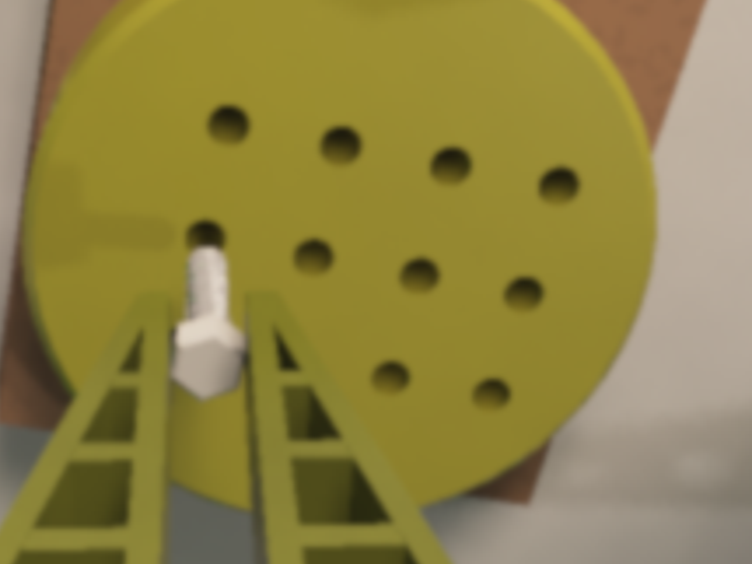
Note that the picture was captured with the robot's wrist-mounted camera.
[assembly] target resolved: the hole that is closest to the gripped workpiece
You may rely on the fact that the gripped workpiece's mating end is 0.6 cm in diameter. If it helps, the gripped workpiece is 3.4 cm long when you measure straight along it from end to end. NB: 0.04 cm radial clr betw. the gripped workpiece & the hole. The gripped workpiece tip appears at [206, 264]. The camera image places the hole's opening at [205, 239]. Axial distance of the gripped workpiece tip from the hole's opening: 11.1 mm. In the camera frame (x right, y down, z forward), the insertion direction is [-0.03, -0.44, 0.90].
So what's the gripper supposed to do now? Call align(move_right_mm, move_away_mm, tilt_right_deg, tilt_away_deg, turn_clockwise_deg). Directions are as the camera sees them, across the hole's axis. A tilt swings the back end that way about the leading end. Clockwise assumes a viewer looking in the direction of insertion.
align(-0.1, 0.3, 0, 0, 0)
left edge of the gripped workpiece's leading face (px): [187, 265]
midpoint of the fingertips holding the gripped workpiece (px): [208, 343]
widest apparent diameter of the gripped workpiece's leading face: 37 px
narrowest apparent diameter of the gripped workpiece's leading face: 34 px
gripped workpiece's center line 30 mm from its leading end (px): [208, 353]
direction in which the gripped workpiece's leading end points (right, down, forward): [-0.03, -0.44, 0.90]
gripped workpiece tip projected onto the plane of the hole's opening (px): [206, 237]
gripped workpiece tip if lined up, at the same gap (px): [205, 266]
